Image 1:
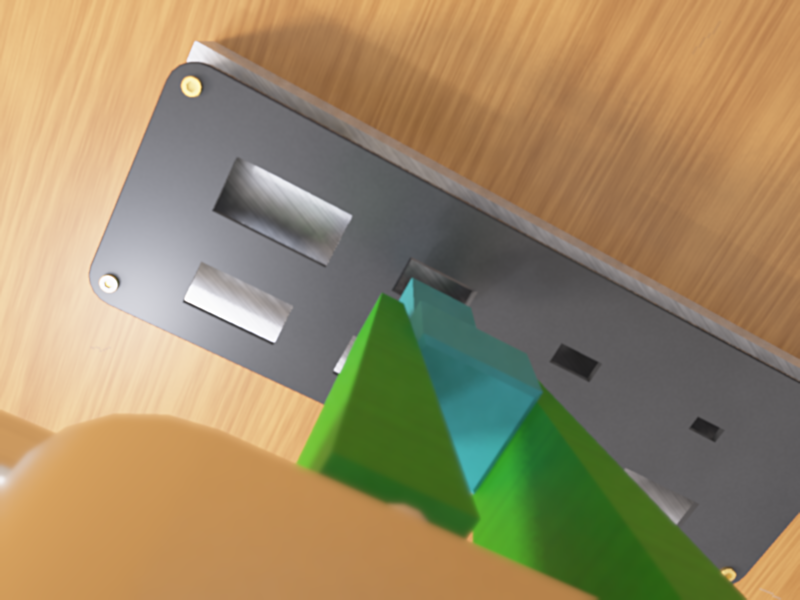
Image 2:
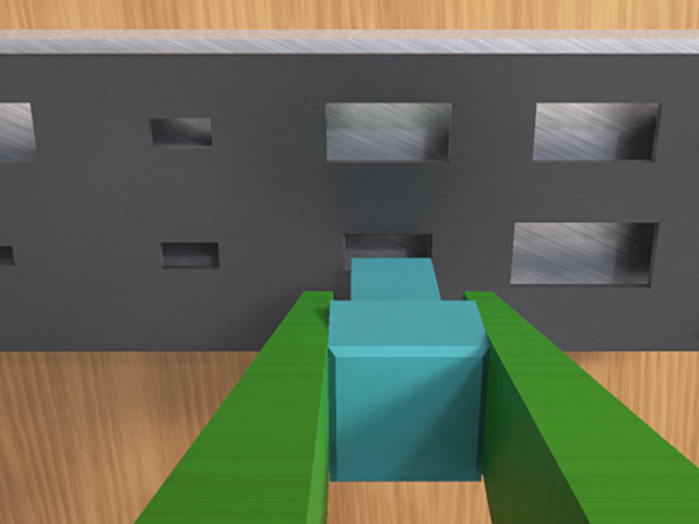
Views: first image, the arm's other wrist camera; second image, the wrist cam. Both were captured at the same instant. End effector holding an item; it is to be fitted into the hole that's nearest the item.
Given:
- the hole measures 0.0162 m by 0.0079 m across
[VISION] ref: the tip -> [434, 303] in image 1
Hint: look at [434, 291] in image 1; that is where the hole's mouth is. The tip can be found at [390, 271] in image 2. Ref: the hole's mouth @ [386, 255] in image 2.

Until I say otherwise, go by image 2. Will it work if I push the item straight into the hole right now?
Yes. It's lined up and straight, so slide it straight in.
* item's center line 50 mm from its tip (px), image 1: [449, 417]
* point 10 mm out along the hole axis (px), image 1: [436, 306]
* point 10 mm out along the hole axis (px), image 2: [388, 275]
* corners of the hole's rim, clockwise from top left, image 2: [344, 236], [429, 236], [428, 274], [344, 274]
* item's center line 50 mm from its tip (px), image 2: [407, 417]
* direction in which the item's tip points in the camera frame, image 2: [0.00, -0.36, 0.93]
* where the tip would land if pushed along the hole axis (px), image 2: [388, 255]
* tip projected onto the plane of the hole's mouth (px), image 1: [432, 290]
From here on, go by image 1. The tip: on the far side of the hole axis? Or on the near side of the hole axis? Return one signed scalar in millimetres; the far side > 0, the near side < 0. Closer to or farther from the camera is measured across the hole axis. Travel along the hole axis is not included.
-0.2
